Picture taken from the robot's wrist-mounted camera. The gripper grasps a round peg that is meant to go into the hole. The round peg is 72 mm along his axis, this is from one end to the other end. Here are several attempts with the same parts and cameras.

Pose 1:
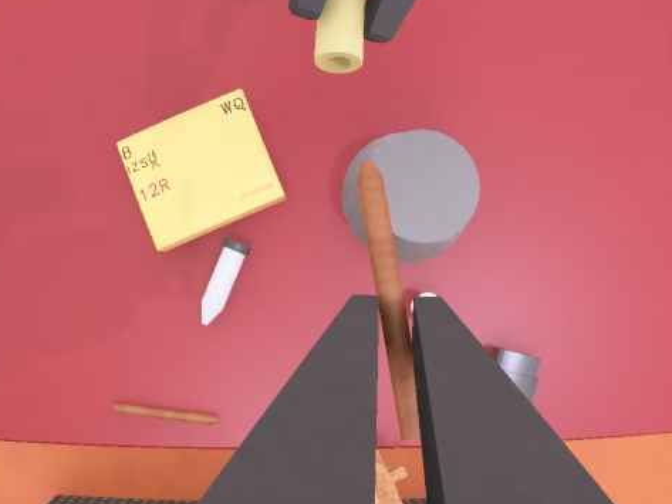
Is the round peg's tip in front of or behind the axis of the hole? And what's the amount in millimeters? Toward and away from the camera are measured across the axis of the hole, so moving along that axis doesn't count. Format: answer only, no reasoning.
Behind, 2 mm
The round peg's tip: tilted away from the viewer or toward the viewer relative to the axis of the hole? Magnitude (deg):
Toward, 5 degrees
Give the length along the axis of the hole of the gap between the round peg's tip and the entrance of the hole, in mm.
28 mm

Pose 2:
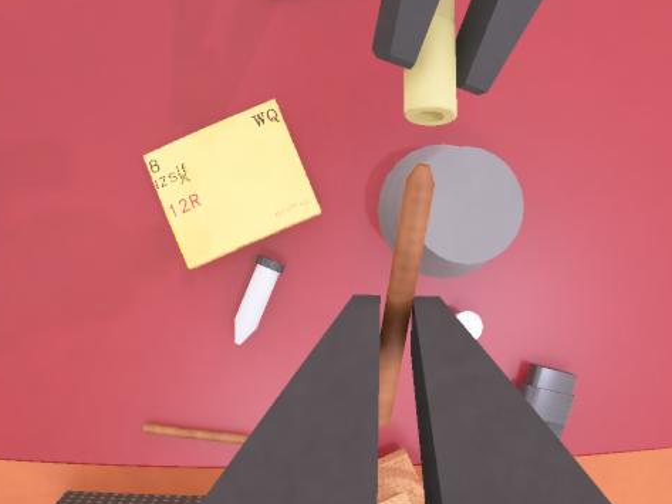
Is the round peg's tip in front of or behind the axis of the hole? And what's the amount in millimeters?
In front, 9 mm
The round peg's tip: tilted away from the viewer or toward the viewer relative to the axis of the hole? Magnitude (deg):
Toward, 31 degrees
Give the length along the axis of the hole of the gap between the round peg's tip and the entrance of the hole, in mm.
16 mm

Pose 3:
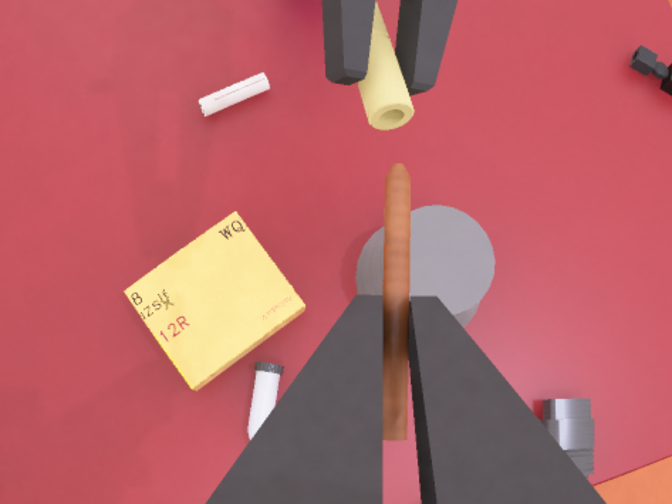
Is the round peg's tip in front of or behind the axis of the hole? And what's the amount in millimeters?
In front, 1 mm
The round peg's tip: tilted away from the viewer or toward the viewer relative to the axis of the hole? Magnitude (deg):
Toward, 9 degrees
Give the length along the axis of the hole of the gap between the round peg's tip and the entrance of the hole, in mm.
16 mm

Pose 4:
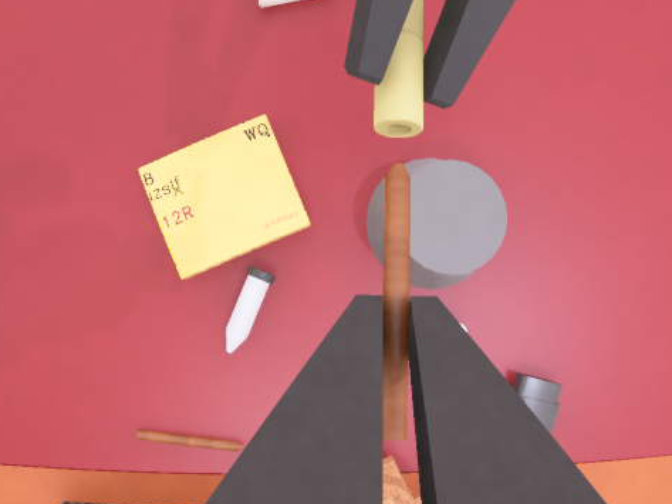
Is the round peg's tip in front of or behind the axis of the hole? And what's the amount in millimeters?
Behind, 4 mm
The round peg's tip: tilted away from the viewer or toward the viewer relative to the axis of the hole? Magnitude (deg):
0 degrees
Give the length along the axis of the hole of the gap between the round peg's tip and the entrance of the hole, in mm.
8 mm

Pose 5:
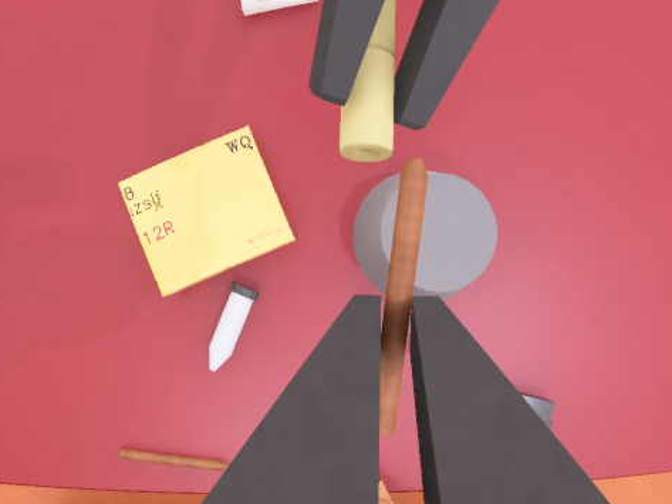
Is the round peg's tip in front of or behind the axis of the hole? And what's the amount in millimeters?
Behind, 1 mm
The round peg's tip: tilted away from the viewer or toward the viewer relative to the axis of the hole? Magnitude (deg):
Toward, 20 degrees
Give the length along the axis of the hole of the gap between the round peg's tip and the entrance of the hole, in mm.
1 mm

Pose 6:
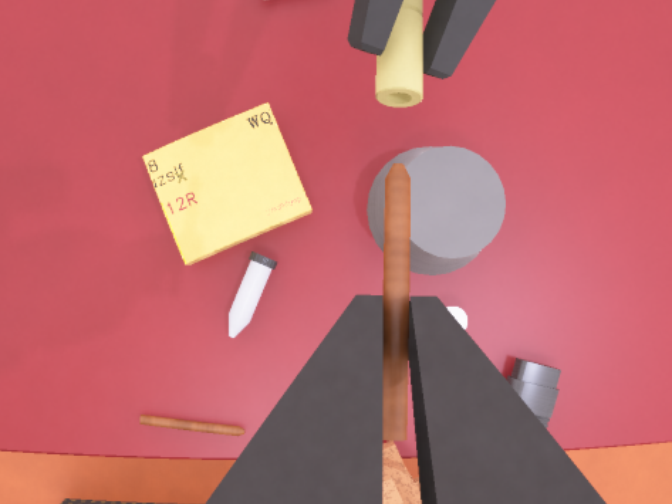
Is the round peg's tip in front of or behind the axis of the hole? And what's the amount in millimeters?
0 mm
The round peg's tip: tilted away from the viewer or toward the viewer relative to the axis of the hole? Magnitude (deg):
0 degrees
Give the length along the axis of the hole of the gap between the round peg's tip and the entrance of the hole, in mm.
20 mm

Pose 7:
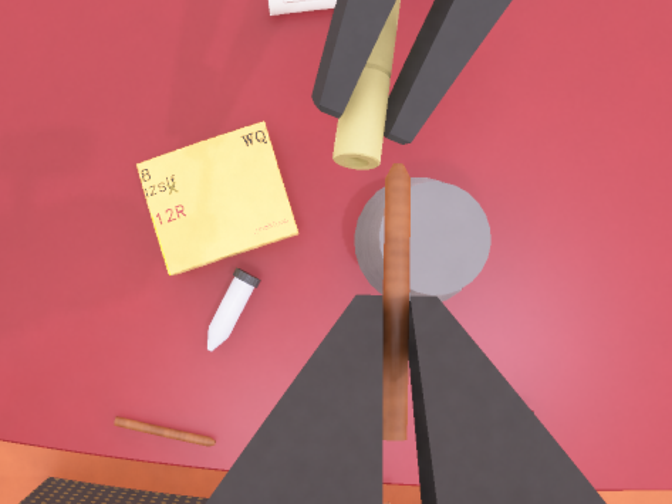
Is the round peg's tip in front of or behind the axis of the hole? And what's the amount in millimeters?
In front, 5 mm
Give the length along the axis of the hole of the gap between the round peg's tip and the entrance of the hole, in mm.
1 mm

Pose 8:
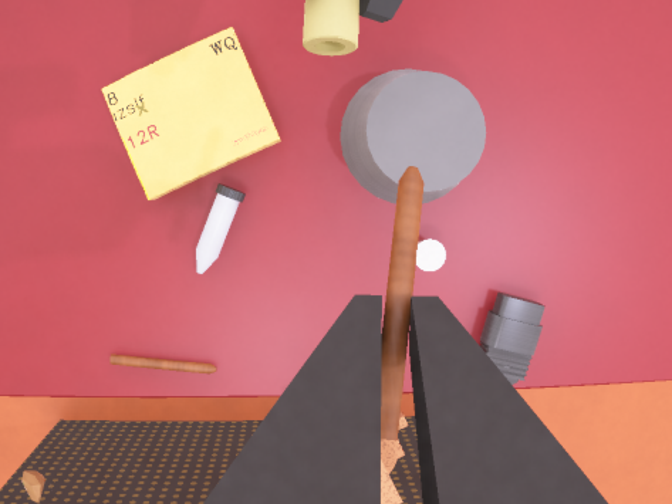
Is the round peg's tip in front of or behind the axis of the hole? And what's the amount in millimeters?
Behind, 26 mm
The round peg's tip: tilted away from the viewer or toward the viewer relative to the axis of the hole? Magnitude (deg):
Away, 12 degrees
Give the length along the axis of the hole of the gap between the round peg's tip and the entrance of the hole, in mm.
25 mm
